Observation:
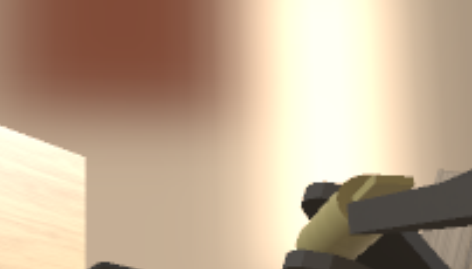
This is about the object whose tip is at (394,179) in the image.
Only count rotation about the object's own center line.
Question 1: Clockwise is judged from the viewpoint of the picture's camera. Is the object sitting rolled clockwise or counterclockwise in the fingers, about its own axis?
Counterclockwise

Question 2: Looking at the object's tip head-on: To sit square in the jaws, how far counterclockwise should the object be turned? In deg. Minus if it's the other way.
-18

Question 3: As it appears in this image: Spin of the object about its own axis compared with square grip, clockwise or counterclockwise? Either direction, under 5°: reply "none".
Counterclockwise

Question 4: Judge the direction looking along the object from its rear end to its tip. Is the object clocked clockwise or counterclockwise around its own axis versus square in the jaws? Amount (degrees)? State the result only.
Clockwise, 18°
